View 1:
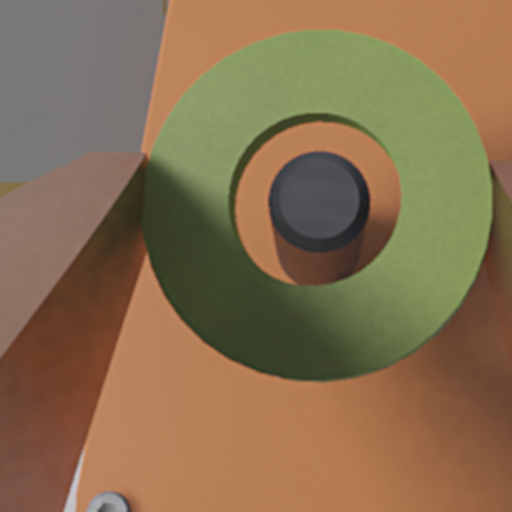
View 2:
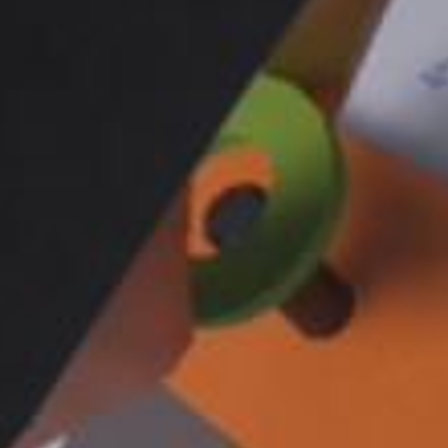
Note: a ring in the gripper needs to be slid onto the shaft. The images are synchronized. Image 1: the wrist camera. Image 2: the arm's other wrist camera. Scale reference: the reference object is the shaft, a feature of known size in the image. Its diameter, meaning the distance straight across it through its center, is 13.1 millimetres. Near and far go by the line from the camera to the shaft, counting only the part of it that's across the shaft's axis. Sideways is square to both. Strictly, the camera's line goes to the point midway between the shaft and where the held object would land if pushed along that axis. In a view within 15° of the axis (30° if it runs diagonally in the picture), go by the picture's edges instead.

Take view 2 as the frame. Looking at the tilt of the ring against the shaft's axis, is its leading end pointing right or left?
Right
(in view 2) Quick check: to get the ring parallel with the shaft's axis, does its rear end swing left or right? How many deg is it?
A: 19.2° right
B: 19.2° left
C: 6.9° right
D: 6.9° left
C
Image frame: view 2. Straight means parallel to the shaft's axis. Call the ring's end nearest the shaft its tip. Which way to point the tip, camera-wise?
Toward the camera.
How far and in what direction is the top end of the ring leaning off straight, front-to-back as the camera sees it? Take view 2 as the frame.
2.8° toward the camera
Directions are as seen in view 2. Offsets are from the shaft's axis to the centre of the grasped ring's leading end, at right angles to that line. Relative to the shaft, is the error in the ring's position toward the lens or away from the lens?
Toward the lens
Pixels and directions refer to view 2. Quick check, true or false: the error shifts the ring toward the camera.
True
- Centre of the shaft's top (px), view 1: [319, 198]
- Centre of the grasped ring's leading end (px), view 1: [319, 204]
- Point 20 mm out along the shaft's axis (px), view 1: [320, 164]
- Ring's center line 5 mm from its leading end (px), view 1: [314, 197]
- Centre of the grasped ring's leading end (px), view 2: [229, 204]
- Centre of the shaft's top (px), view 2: [231, 211]
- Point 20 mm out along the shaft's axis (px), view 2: [170, 146]
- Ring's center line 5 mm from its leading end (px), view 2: [212, 192]
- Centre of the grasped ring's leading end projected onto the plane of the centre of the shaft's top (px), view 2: [237, 213]
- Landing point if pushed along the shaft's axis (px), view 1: [319, 209]
